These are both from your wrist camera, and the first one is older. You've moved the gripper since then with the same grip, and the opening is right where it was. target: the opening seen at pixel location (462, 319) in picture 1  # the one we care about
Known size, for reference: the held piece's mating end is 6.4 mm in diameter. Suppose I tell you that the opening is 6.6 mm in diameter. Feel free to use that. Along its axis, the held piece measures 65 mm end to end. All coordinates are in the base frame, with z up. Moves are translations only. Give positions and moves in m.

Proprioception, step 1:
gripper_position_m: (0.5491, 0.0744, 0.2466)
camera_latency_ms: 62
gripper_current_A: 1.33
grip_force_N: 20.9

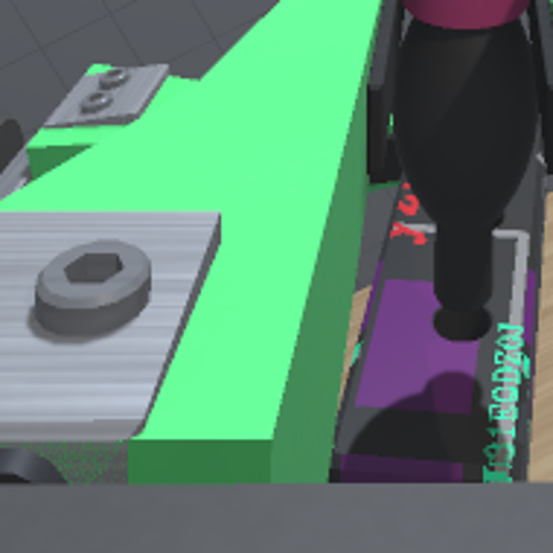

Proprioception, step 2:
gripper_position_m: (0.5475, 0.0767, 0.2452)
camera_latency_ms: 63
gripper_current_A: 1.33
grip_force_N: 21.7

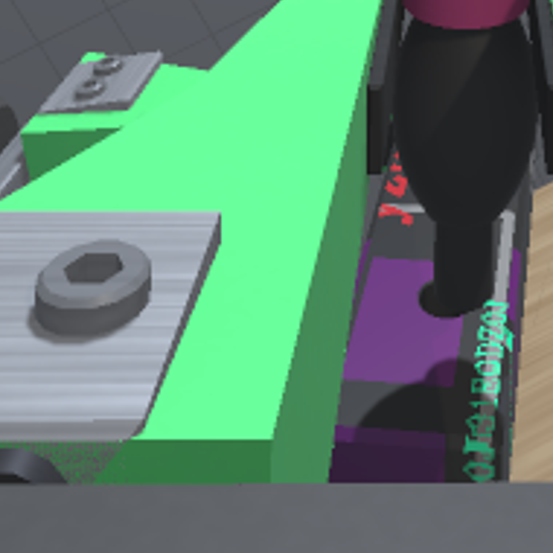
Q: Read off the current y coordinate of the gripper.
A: 0.0767 m
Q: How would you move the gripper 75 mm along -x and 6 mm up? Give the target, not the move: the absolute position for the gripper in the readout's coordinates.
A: (0.4725, 0.0767, 0.2512)
